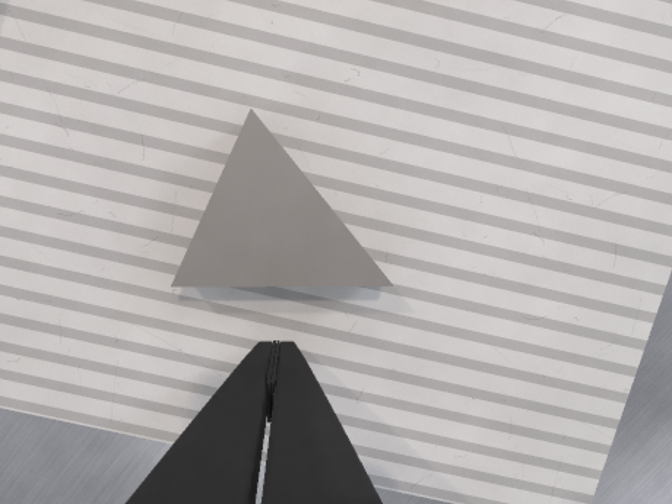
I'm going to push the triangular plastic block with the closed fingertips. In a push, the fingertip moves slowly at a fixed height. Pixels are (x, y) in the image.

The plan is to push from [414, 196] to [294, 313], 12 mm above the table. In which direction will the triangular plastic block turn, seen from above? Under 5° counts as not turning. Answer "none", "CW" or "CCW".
CW
